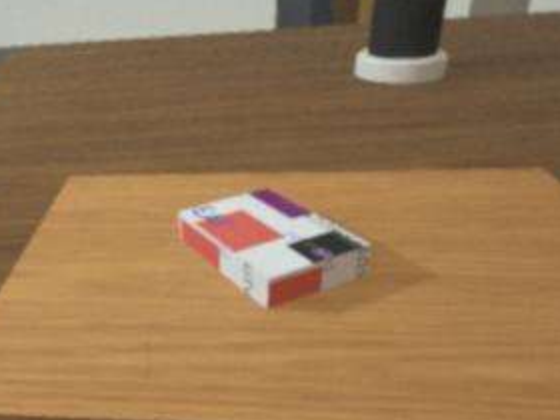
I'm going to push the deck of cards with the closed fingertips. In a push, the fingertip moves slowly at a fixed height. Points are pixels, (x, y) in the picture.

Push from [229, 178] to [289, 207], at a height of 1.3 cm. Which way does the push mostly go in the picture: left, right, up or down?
right

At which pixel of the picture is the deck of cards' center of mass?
[267, 241]

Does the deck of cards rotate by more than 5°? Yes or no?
Yes
